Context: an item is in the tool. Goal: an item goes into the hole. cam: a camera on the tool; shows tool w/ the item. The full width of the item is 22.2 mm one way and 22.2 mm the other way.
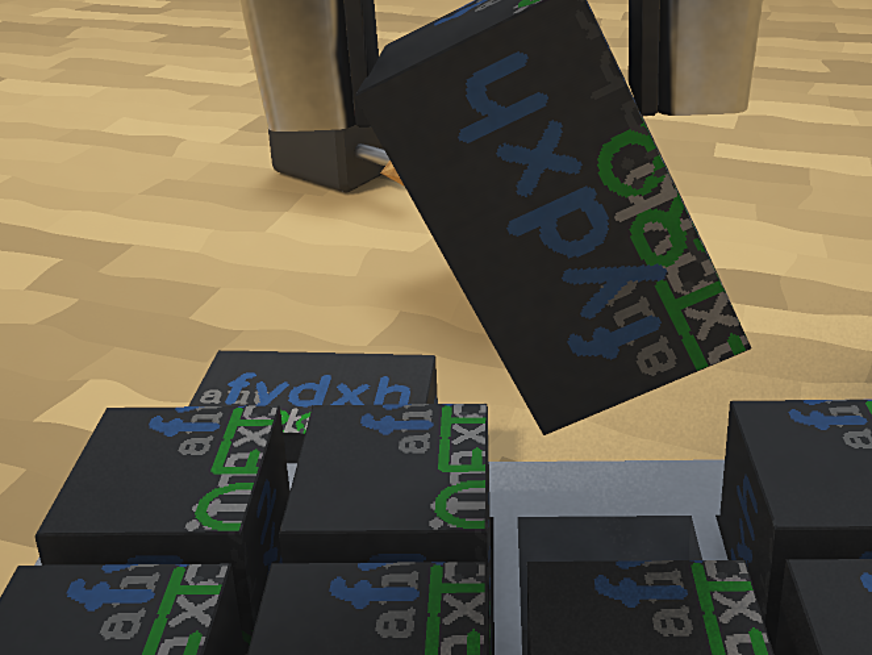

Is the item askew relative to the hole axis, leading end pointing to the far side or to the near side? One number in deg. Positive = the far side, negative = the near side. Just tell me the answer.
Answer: -2
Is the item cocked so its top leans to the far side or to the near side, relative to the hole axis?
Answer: Far side
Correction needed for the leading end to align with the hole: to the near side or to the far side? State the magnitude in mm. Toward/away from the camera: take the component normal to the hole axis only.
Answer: Far side, 1.1 mm
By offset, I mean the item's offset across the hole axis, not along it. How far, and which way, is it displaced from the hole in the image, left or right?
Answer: 1.2 mm right
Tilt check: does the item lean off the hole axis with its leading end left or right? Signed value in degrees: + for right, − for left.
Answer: +26
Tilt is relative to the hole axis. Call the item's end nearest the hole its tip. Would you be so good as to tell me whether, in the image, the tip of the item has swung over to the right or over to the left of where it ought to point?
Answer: It has swung 26° over to the right.
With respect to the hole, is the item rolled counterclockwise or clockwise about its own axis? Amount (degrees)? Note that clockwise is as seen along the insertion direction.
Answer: 0°
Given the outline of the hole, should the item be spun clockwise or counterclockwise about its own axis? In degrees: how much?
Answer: 0°
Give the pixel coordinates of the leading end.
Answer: [633, 340]
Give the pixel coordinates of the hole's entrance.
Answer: [613, 583]
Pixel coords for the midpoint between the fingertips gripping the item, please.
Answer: [505, 106]
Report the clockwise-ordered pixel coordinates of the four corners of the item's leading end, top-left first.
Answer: [539, 332], [710, 257], [752, 349], [544, 437]
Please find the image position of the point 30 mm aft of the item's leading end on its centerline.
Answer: [510, 100]
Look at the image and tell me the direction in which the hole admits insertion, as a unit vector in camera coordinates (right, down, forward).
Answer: [0.02, 0.92, 0.39]
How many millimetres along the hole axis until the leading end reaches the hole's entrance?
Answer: 36.0 mm
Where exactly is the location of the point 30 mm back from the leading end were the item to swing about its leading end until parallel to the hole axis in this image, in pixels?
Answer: [645, 77]
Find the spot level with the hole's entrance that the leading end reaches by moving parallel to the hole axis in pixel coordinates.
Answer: [623, 591]
